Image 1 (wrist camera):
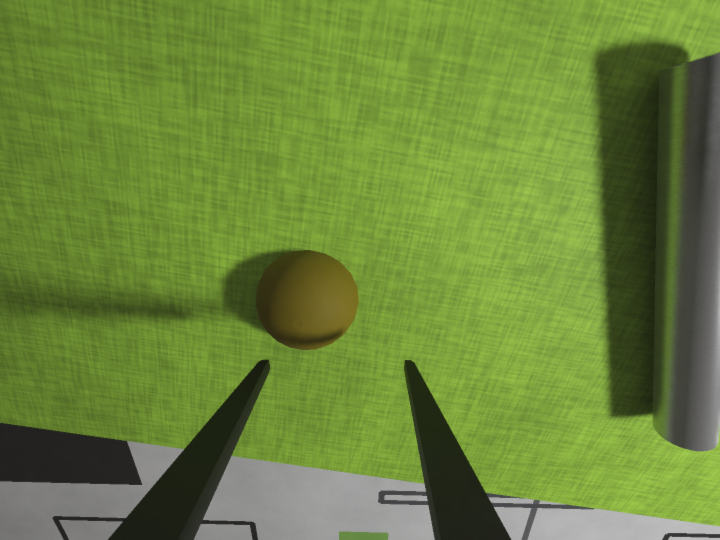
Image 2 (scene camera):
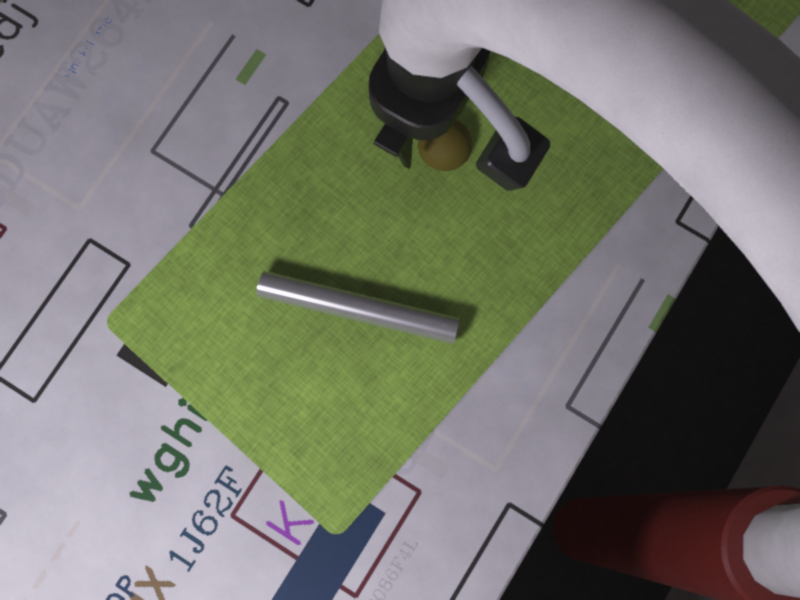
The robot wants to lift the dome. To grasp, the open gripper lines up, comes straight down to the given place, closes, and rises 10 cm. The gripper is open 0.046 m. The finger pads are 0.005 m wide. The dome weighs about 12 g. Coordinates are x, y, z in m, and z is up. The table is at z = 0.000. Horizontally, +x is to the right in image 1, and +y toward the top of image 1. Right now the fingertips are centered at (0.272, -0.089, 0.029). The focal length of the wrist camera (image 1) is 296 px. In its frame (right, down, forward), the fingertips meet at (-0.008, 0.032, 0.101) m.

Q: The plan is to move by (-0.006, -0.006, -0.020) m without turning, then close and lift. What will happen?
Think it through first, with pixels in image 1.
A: Open fingertips: (272, 345) and (383, 345)
Their height above the table: 0.009 m
Way in: clear.
The fingers overlap it by 0.006 m from their tips.
They only catch its edge, so the first finger pushes it aside.
Answer: A finger catches its edge, and pushes it aside.

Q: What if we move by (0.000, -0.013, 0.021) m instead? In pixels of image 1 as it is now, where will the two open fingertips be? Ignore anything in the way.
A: (252, 447) and (410, 448)
